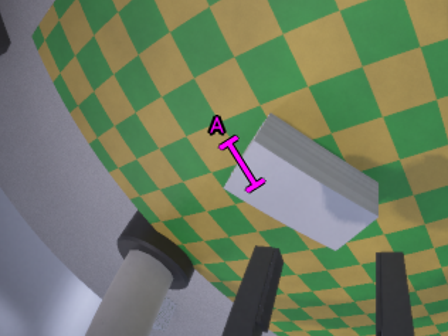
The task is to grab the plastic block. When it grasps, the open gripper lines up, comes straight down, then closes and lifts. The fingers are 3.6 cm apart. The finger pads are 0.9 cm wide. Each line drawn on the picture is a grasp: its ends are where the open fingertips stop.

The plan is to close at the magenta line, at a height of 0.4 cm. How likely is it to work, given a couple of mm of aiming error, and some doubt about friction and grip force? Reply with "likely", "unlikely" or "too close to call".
unlikely
